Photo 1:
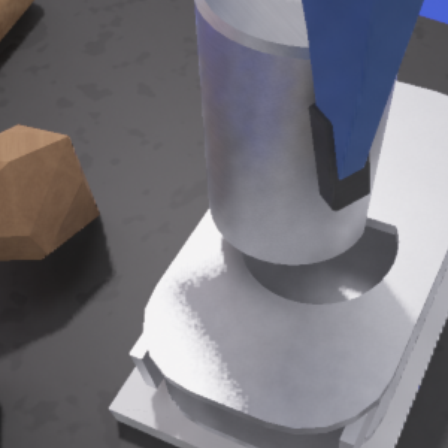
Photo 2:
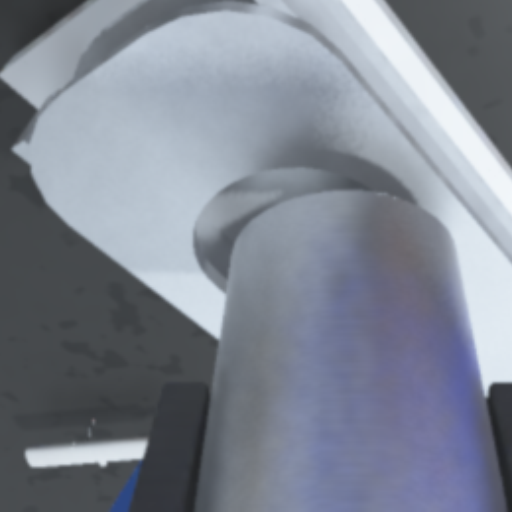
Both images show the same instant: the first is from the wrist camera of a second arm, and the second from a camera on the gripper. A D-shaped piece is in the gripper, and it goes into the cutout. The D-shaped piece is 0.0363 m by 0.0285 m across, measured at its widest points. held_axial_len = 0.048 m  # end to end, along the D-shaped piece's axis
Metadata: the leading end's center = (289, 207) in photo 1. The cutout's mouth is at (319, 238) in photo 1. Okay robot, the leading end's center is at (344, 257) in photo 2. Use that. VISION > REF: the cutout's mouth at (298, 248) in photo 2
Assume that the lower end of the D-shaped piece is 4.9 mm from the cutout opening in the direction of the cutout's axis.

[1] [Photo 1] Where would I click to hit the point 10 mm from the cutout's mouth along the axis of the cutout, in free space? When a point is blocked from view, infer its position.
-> (319, 208)
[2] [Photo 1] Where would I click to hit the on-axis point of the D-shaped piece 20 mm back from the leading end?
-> (295, 134)
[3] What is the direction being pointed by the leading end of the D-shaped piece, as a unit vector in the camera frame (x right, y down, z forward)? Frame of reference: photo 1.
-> [-0.07, 0.54, 0.84]
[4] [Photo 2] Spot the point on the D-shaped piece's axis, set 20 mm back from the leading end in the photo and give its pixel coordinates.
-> (347, 386)
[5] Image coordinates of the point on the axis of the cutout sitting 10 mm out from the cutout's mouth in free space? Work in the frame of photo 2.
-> (295, 298)
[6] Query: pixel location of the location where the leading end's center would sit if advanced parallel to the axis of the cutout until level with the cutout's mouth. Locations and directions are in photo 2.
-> (344, 234)
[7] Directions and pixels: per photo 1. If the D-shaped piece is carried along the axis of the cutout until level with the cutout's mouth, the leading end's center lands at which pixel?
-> (290, 222)
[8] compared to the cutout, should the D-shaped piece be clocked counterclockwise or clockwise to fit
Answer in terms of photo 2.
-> counterclockwise
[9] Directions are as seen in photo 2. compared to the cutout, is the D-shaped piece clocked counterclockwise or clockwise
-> clockwise
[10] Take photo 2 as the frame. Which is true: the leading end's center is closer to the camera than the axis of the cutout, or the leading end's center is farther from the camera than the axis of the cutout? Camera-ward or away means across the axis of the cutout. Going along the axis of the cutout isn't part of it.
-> closer
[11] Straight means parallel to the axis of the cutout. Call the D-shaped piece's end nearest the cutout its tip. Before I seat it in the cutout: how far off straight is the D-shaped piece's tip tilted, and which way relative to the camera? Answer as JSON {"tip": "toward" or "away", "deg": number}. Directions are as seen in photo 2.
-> {"tip": "toward", "deg": 7}
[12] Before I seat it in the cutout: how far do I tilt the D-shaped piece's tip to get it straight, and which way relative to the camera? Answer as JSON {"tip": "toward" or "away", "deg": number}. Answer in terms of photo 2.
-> {"tip": "away", "deg": 7}
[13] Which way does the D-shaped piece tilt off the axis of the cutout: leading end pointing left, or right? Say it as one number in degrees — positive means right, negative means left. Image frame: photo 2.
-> 0
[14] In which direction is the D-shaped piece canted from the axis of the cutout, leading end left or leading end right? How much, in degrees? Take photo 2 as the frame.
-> 0°
